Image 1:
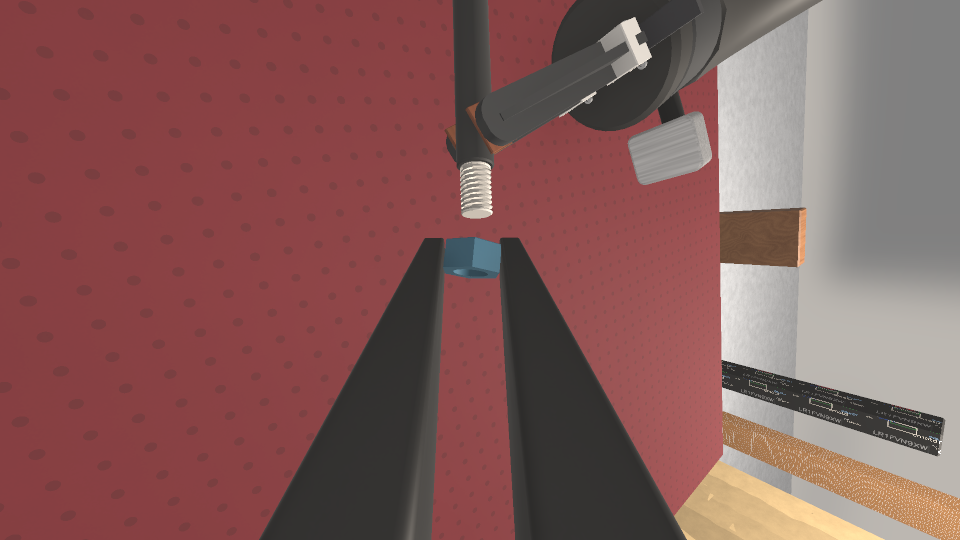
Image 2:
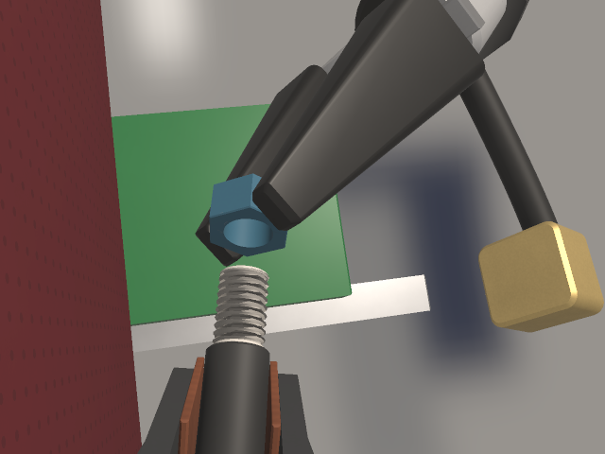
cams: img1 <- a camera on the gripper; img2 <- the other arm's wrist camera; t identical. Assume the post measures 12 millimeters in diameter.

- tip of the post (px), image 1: (476, 214)
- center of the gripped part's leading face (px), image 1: (473, 245)
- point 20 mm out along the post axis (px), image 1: (478, 267)
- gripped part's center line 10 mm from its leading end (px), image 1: (470, 272)
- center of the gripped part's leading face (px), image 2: (248, 233)
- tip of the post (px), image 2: (244, 274)
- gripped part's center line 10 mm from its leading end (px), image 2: (251, 201)
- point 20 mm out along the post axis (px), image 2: (250, 201)
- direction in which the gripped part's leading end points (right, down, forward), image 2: [-0.02, 0.81, -0.58]
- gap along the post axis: 11.9 mm
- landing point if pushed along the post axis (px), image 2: (244, 277)
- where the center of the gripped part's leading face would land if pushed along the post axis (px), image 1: (472, 213)
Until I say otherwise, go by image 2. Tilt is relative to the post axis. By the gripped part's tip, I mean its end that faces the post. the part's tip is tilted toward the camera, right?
yes
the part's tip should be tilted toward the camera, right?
no
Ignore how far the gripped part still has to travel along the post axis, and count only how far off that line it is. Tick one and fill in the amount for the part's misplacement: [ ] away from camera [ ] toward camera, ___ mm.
Away from camera, 2.0 mm
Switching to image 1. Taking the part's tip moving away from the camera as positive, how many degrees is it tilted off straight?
5°
